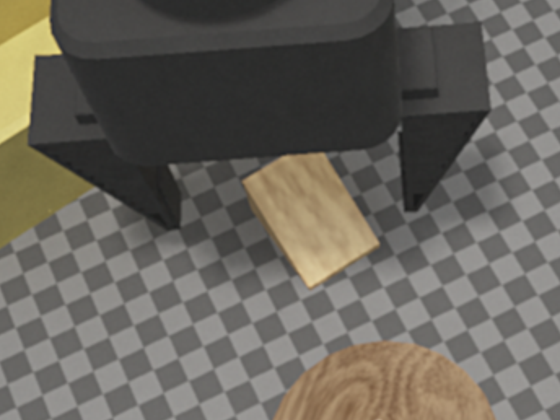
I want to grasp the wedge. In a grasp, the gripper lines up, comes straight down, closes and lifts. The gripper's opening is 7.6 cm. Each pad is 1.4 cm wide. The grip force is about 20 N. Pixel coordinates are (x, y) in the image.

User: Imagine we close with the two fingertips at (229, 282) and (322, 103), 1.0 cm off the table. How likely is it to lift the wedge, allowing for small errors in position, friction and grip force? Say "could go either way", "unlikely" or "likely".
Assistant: could go either way
